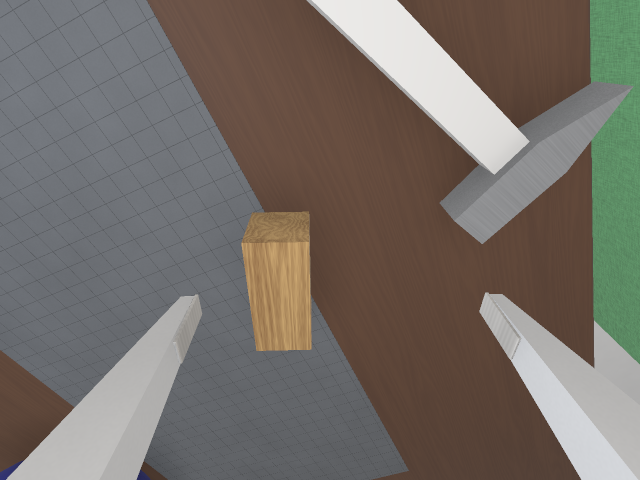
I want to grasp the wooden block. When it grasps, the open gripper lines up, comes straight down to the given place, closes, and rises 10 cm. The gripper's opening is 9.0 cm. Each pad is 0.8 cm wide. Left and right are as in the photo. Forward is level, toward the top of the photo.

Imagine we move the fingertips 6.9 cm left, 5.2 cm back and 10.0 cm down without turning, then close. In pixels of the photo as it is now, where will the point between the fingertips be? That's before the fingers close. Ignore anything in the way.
[221, 265]

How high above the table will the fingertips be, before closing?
1.8 cm

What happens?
A finger hits the wooden block on the way in.

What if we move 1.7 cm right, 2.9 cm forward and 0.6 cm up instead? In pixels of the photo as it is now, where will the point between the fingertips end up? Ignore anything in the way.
[412, 230]

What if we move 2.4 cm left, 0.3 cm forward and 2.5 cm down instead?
[274, 255]

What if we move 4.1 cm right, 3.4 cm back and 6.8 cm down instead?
[405, 267]

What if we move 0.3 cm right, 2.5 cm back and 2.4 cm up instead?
[357, 422]

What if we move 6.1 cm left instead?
[150, 306]

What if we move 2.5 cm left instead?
[262, 304]

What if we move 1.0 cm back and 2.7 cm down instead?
[336, 278]
